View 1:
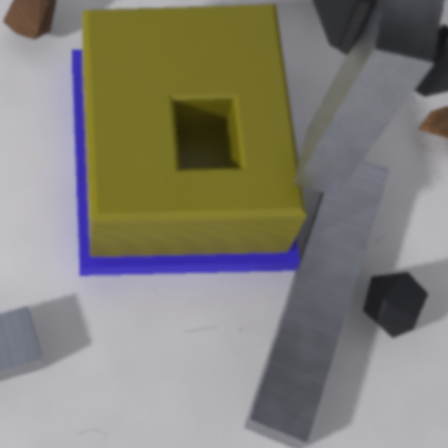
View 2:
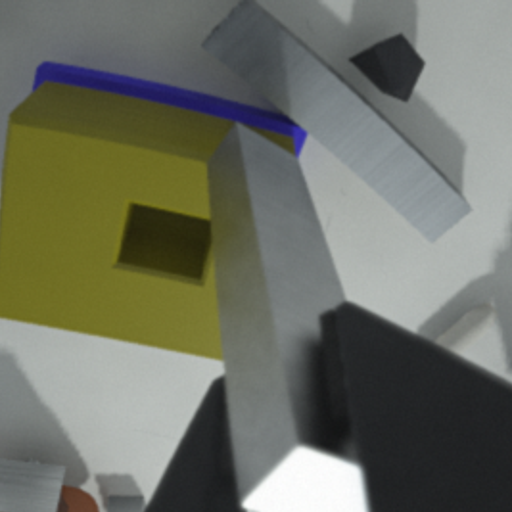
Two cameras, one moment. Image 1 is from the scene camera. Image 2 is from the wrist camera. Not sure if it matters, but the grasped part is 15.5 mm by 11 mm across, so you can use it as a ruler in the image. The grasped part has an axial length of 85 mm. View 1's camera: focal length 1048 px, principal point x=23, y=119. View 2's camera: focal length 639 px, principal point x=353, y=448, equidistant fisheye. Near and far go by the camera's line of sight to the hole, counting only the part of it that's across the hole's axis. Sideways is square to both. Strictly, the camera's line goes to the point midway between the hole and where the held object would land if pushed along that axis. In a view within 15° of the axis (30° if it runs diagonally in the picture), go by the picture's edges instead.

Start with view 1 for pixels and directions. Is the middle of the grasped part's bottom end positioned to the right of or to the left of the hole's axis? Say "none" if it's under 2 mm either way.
right
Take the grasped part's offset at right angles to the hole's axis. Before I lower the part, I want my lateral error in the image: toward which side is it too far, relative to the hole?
The right.
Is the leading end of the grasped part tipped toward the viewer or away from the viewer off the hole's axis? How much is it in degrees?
away, 6.6 degrees
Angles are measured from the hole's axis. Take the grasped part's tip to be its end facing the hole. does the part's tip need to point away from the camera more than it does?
no
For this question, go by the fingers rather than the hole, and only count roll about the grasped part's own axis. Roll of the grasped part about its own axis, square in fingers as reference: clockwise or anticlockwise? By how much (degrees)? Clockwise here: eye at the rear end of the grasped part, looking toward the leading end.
anticlockwise, 18.7 degrees
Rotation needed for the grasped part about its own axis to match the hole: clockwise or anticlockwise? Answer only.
anticlockwise
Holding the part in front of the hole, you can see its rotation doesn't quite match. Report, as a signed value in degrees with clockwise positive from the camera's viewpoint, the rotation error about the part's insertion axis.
+17.7 degrees
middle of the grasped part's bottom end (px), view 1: x=320, y=163
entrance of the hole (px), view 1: x=207, y=131
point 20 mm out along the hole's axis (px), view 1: x=216, y=96
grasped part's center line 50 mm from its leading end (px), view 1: x=366, y=90
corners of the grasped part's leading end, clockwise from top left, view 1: x=305, y=131, x=347, y=141, x=336, y=196, x=293, y=185
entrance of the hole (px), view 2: x=165, y=244
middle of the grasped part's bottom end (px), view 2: x=252, y=159
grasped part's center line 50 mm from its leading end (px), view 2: x=282, y=302
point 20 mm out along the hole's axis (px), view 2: x=154, y=290
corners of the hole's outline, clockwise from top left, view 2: x=128, y=203, x=218, y=223, x=200, y=282, x=116, y=264
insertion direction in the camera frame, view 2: [-0.12, -0.73, 0.67]
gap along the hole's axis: 5.3 mm
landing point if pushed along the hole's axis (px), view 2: x=252, y=150
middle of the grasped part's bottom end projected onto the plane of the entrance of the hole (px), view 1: x=316, y=171
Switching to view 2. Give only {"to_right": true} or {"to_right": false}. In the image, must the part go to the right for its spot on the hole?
{"to_right": false}
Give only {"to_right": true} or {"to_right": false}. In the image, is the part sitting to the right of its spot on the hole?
{"to_right": true}
